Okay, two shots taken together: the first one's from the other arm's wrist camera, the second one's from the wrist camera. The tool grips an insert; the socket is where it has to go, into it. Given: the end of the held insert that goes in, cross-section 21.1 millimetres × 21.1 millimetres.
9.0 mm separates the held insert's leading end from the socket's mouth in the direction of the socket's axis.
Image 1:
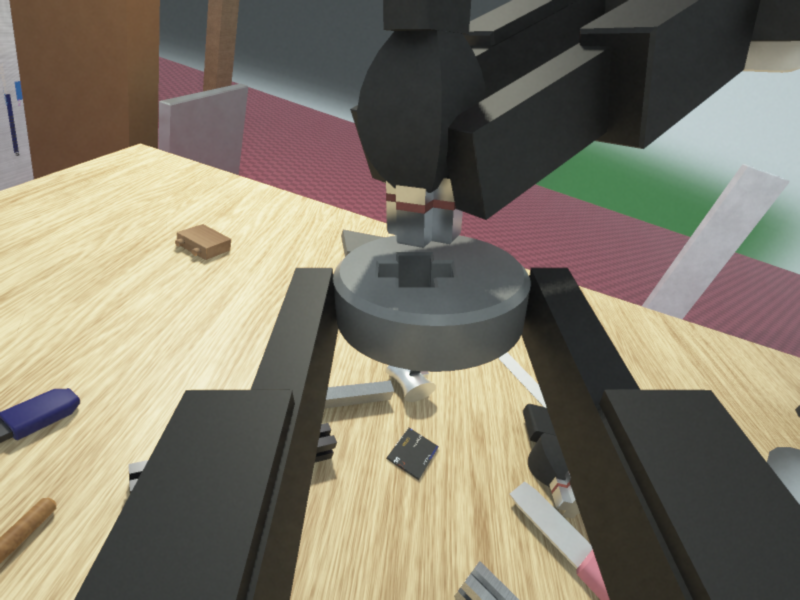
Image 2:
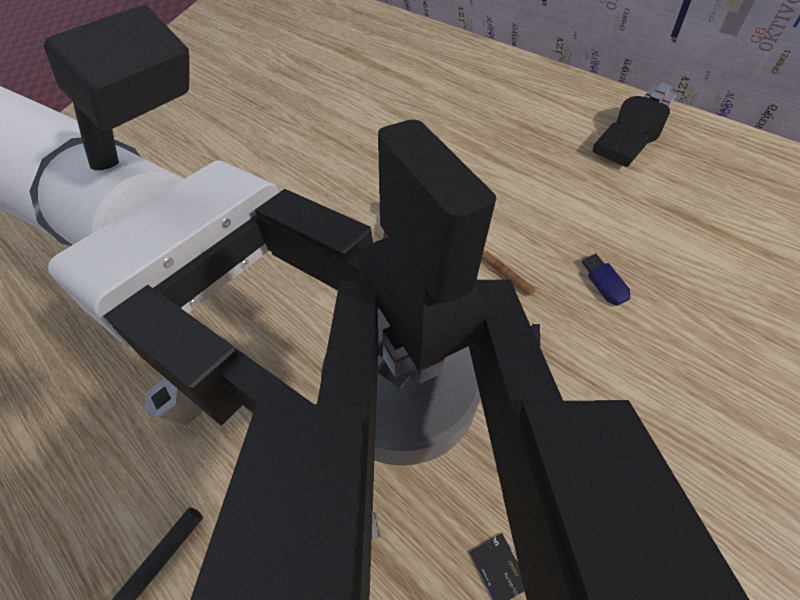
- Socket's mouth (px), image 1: (415, 268)
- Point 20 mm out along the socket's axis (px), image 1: (416, 205)
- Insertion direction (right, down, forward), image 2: [0.00, 0.62, 0.79]
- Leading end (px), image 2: (415, 356)

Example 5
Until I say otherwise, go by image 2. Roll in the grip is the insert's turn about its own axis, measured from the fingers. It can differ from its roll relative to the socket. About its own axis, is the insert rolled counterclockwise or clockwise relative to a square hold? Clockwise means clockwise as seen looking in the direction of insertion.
Counterclockwise
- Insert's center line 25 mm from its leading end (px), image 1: (426, 150)
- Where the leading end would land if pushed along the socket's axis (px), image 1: (422, 261)
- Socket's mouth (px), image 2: (406, 356)

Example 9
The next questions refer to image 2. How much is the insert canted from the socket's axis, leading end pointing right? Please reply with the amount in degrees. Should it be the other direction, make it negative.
-0.9

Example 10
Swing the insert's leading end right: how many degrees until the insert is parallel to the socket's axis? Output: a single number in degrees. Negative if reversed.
0.9
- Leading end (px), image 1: (423, 234)

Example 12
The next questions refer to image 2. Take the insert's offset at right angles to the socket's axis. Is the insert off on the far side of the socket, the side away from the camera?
No

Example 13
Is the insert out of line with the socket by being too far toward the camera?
Yes
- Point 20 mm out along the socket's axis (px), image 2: (407, 326)

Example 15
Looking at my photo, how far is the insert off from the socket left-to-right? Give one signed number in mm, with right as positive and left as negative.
+3 mm

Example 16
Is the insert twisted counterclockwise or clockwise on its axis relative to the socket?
Clockwise

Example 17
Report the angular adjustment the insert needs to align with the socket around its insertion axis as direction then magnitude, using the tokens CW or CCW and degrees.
CCW 25.1
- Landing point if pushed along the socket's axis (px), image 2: (414, 368)

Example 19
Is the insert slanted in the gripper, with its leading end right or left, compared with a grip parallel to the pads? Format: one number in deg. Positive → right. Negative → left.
-0.8
